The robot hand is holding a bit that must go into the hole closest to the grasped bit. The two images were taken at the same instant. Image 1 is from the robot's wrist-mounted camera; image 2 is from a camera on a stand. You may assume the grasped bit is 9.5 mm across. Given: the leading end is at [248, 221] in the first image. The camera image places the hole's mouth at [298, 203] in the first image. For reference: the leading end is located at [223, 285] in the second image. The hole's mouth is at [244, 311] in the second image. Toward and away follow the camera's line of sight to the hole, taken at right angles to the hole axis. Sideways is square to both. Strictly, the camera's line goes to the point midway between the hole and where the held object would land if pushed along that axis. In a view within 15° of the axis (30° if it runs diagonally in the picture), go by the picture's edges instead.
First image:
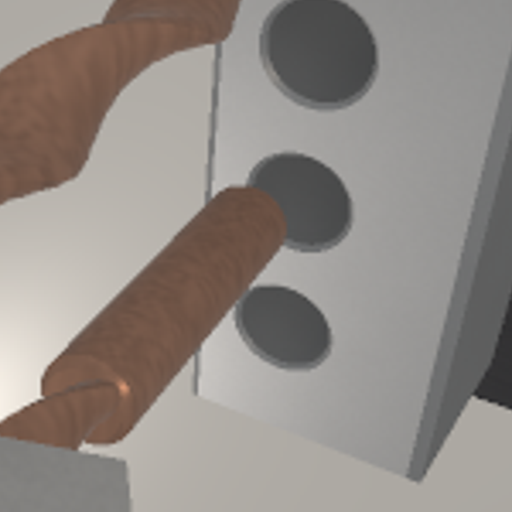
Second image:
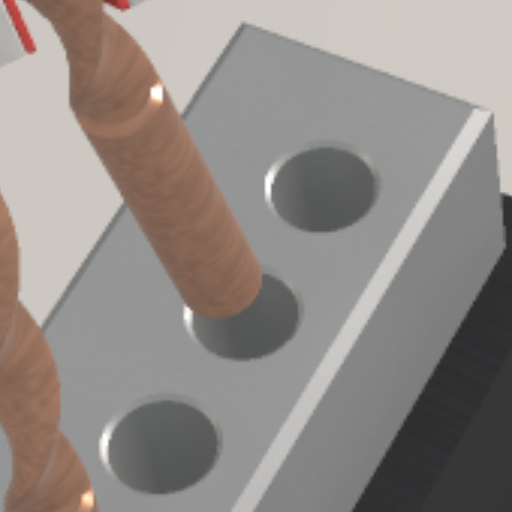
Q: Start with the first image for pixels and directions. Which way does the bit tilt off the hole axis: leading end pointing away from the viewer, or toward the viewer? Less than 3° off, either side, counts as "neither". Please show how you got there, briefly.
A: Leading end at [248, 221]
30 mm back along its center line: [137, 344]
If it were straight, that would be at [112, 374]
The difference has a component of 34.6 px toward the viewer
At about 6.6 px/mm, that's 34.6 / 6.6 = 5.2 mm
Its tail end leans asin(5.2 / 30) = 10° that way, so its leading end points away from the viewer
=> Away
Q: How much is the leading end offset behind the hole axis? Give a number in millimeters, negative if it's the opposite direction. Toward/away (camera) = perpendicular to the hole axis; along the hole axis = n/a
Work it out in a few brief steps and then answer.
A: The first image: leading end at [248, 221], hole at [298, 203]
The second image: leading end at [223, 285], hole at [244, 311]
Let g be the gap along the axis, d the offset away from the first image's camera, and s the offset to the right in the first image
s ≈ -3.0 mm
In the first image it looks 4.9 mm out along the axis: 0.63 g + 0.77 d + 0.01 s = 4.9
In the second image it looks -1.7 mm across the axis (right is positive): 0.91 d - 0.41 s = -1.7
Solving: g = 11.8 mm, d = -3.2 mm
=> -3.2
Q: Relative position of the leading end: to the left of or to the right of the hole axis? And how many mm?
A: 3.0 mm left
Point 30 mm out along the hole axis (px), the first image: [178, 343]
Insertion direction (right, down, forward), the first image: [0.58, -0.58, 0.57]
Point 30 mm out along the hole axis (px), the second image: [211, 157]
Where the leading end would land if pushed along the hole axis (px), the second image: [235, 342]
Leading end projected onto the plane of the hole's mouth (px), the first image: [292, 171]
